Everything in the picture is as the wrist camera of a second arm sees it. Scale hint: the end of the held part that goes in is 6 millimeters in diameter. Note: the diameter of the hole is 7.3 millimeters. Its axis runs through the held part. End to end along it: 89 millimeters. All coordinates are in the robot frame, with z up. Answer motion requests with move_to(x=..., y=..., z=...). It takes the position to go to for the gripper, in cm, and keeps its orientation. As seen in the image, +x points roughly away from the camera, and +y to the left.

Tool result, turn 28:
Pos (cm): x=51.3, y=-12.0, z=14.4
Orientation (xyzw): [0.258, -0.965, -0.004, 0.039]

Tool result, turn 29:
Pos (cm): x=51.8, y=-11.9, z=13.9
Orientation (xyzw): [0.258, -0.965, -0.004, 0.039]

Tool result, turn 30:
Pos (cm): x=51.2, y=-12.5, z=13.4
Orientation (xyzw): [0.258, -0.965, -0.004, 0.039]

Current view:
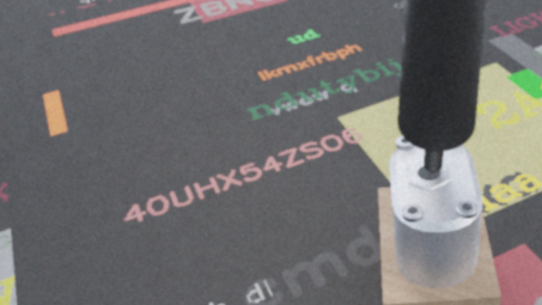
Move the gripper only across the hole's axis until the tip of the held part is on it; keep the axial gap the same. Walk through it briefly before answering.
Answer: Now at x=51.2, y=-12.5, z=13.4
Move by x=-0.2, y=0.1, z=0.0
x: 51.2 - 0.2 = 51.0
y: -12.5 + 0.1 = -12.4
z: 13.4 + 0.0 = 13.4
Answer: move_to(x=51.0, y=-12.4, z=13.4)
